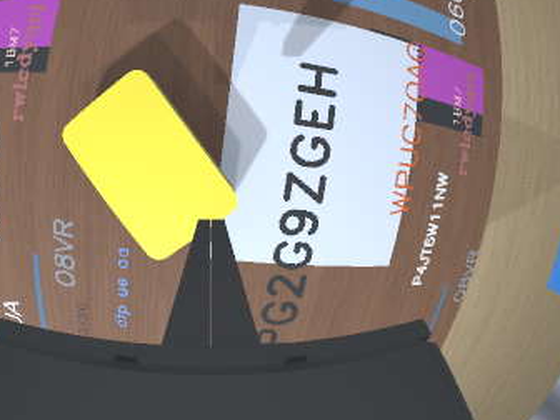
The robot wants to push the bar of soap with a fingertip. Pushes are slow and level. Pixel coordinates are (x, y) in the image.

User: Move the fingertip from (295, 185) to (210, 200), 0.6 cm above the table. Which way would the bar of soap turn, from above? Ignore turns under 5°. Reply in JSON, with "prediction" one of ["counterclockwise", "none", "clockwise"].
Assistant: {"prediction": "clockwise"}

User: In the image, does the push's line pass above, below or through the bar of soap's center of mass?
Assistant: Below it

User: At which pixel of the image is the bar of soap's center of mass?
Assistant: (150, 164)

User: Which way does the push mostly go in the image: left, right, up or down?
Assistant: left
